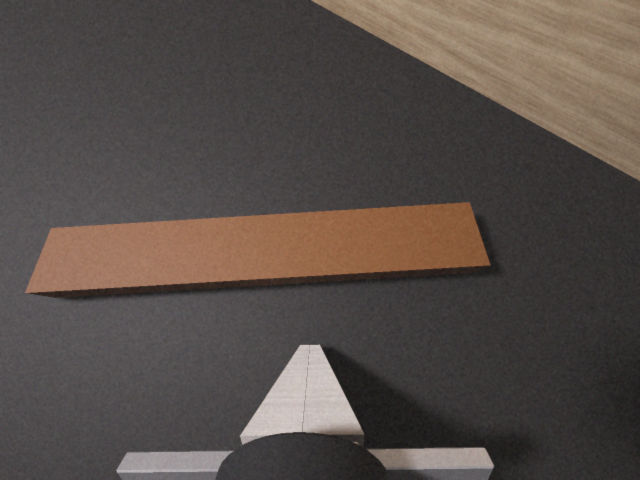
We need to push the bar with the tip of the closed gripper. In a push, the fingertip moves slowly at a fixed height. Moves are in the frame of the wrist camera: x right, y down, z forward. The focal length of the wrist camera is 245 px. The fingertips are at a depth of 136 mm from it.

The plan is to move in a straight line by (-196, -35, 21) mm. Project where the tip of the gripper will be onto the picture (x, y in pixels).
(4, 279)

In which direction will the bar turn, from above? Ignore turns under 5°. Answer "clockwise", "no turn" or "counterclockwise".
no turn

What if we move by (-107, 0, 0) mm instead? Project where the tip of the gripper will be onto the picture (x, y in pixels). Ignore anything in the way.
(117, 349)
